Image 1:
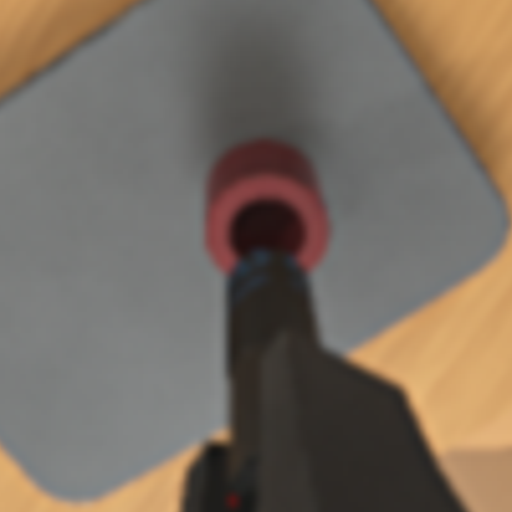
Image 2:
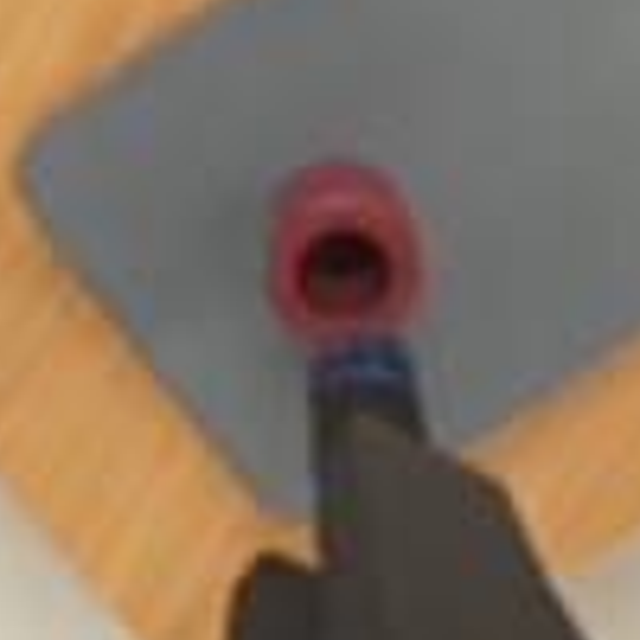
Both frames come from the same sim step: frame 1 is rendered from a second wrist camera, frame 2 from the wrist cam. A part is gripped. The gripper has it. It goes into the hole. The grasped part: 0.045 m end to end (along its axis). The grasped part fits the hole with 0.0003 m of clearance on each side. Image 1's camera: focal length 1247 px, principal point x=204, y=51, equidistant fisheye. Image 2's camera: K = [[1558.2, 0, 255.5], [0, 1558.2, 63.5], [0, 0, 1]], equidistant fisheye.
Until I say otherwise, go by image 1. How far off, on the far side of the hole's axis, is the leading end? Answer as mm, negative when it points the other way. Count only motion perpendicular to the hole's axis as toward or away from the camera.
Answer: -2
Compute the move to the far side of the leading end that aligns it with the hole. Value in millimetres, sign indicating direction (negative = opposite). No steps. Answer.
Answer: 2
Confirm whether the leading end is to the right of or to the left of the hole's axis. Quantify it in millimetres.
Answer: left, 1 mm
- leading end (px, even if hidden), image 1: x=267, y=287
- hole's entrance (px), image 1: x=267, y=233
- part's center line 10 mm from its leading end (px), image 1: x=271, y=324
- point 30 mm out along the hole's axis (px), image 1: x=278, y=333
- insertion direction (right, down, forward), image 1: [0.00, -0.24, 0.97]
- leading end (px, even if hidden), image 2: x=361, y=373
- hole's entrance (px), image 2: x=343, y=275
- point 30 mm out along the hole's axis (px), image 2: x=357, y=396
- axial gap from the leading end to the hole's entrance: 21 mm
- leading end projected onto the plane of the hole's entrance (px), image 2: x=350, y=290
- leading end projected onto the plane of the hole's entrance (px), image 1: x=261, y=221
